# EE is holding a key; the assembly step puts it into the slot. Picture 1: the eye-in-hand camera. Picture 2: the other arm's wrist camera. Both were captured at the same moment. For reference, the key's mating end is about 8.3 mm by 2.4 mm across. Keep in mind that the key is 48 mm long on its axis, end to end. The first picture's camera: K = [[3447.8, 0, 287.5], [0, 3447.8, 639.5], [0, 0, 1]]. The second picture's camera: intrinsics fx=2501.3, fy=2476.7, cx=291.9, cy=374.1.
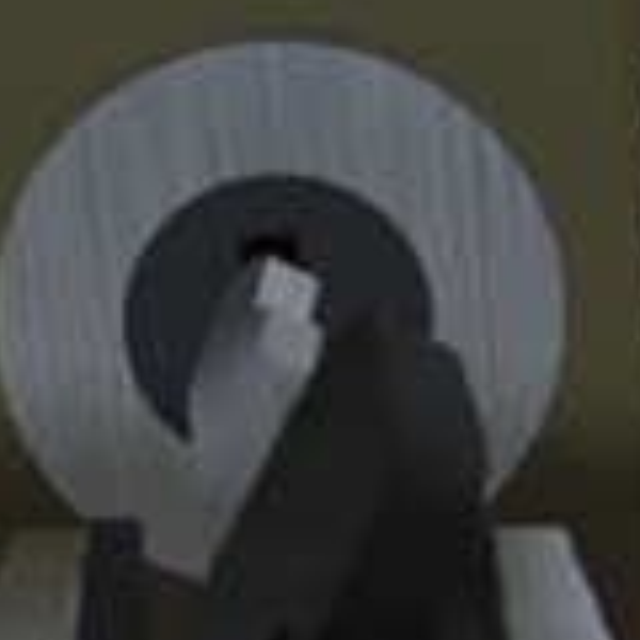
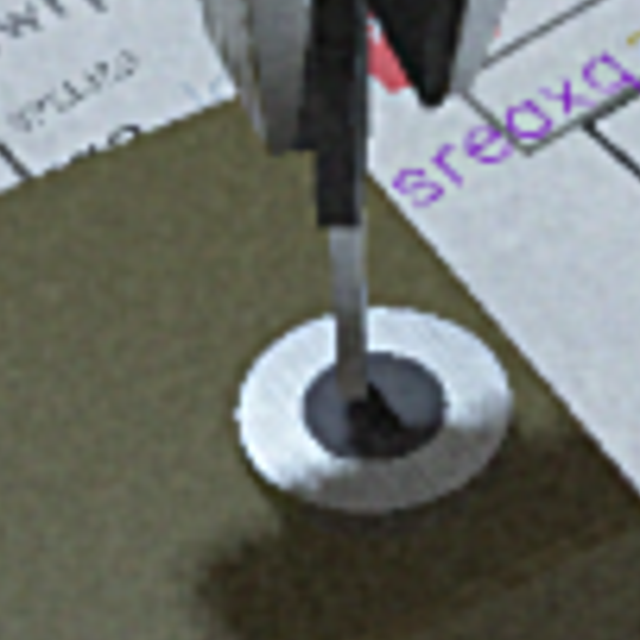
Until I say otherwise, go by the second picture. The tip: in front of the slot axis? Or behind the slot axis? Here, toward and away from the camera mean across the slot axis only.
Behind

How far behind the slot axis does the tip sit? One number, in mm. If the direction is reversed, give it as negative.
1

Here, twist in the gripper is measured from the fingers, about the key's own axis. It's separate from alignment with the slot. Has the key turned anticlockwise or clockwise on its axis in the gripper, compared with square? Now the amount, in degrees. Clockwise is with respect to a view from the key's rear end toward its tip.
26 deg clockwise

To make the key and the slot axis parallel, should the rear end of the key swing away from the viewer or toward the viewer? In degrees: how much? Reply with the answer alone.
1 deg toward

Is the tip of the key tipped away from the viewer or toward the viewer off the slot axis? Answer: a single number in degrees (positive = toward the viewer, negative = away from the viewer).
1

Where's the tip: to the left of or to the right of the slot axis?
Left

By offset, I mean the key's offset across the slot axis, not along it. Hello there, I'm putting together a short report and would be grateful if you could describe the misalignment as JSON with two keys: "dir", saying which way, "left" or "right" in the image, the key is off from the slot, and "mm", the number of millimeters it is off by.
{"dir": "left", "mm": 2}

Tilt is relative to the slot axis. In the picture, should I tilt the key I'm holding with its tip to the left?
No

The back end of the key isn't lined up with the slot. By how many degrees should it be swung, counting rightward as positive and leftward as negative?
-2°

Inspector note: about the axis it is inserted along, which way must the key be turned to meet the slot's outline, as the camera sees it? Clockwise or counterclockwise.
counterclockwise

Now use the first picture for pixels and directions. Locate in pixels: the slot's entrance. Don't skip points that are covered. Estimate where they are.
(278, 324)

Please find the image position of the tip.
(250, 303)

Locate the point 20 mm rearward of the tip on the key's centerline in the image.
(272, 455)

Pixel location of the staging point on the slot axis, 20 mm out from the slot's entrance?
(283, 479)

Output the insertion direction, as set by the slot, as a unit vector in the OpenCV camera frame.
[-0.01, -0.40, 0.92]

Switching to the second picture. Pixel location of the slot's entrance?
(374, 406)

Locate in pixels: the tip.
(354, 388)

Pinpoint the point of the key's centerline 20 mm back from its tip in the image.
(348, 238)

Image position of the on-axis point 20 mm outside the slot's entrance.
(361, 261)

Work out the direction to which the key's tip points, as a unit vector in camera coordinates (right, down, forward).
[0.05, 0.69, 0.73]

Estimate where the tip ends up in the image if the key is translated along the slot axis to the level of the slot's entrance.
(355, 399)

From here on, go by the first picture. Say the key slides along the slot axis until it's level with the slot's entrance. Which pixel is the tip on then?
(250, 292)

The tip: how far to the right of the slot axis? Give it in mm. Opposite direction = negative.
-1

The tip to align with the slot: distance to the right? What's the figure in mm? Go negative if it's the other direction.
1
